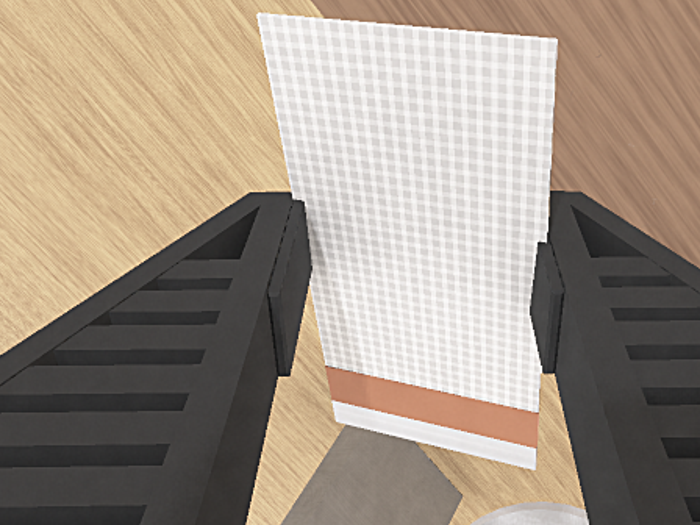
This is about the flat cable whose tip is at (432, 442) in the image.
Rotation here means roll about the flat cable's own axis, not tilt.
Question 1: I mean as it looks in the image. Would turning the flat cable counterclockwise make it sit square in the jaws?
Yes

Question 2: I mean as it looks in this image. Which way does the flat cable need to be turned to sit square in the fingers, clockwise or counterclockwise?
Counterclockwise
